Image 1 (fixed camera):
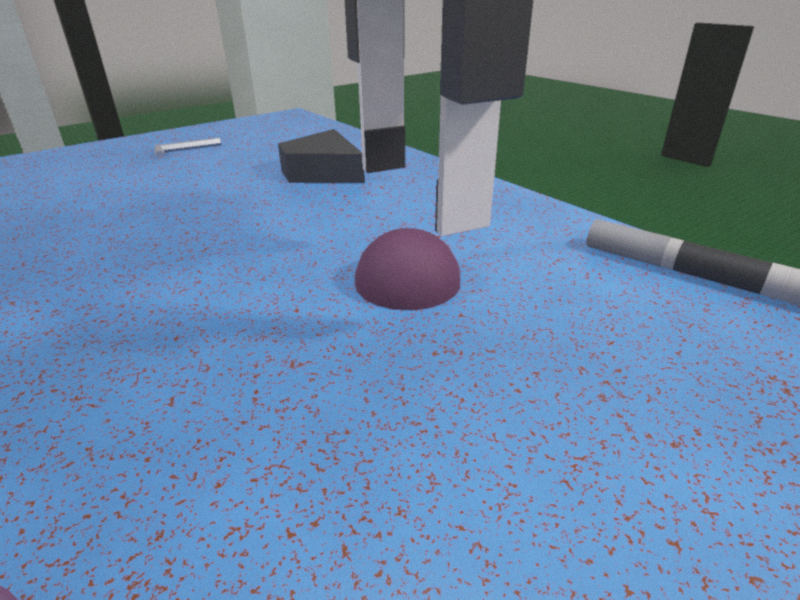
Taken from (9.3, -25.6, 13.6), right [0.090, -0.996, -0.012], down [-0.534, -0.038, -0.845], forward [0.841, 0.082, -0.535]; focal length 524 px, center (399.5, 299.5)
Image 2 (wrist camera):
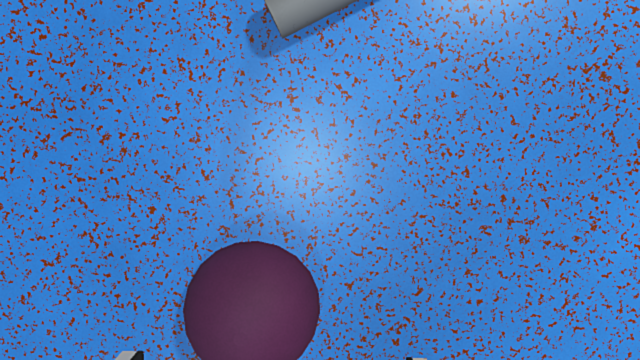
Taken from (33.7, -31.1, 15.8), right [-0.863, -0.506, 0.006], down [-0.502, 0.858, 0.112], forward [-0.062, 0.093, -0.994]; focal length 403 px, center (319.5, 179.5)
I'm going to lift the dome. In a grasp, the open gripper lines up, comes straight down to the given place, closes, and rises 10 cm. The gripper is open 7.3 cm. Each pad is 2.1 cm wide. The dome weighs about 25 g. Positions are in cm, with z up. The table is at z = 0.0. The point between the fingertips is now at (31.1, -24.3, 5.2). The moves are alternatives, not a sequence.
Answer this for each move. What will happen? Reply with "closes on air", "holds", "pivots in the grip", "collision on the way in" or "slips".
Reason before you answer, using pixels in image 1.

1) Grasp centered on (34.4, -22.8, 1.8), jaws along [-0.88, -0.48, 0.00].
Open fingertips: (368, 207) and (422, 261)
Their height above the table: 1.8 cm
Way in: a finger hits the dome at (419, 254).
Answer: collision on the way in

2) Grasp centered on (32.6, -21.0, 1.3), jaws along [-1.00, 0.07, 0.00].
Open fingertips: (335, 293) and (369, 226)
Their height above the table: 1.3 cm
Way in: clear.
The fingers overlap it by 0.8 cm from their tips.
They meet a corner or a slope.
That's too steep for friction to hold.
Answer: slips
